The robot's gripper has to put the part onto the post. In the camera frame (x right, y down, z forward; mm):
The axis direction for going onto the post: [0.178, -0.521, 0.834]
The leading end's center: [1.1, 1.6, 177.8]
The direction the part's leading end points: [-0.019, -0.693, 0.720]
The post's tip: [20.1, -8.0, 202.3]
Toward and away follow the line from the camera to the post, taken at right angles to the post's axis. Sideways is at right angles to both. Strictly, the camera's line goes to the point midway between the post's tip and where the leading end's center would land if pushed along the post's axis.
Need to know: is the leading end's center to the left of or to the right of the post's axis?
left
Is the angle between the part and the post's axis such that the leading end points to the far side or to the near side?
near side
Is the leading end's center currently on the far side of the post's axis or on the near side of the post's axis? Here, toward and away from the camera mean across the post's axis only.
near side
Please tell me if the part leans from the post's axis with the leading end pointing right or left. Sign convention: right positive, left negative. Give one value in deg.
-13
